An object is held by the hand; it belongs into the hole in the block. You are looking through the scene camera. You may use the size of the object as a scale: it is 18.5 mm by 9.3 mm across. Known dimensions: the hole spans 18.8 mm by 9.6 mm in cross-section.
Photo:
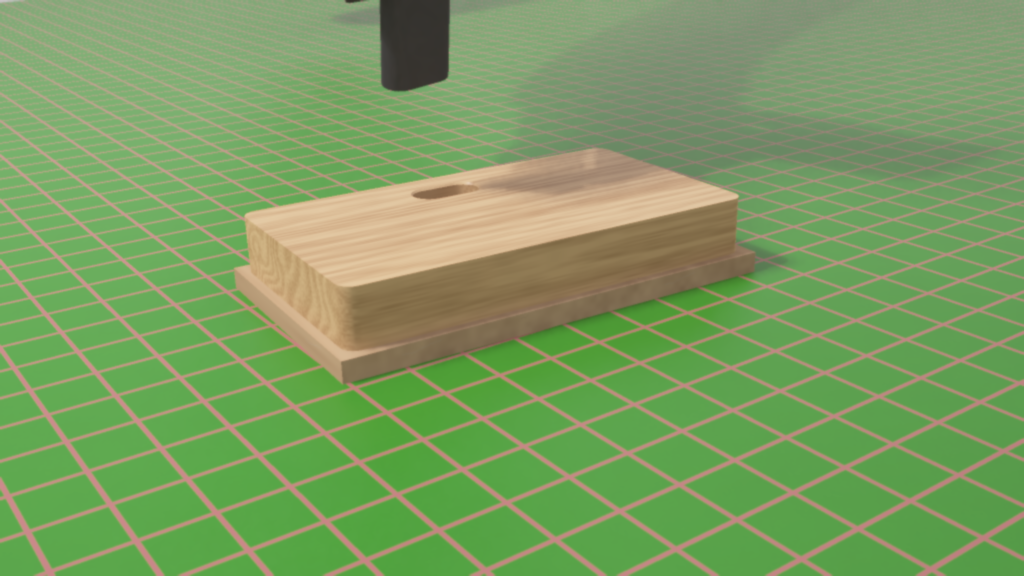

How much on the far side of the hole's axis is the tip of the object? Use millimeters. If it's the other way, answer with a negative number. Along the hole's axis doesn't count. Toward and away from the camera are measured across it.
-1.3

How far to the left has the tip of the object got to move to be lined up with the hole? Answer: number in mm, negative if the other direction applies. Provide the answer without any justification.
-6.6

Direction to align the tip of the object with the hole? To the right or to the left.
right

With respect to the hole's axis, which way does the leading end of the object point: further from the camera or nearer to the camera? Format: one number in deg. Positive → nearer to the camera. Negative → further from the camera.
-15

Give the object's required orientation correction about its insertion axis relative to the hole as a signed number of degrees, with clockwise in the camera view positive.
5°

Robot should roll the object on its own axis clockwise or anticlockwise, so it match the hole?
clockwise

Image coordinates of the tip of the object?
x=415, y=78

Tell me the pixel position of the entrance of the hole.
x=446, y=190

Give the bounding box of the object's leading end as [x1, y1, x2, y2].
[381, 66, 448, 91]

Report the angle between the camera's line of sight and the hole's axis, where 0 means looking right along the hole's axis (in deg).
73 deg

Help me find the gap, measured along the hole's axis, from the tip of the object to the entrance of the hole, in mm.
30.1 mm

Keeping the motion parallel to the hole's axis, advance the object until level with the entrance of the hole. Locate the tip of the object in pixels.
x=421, y=192
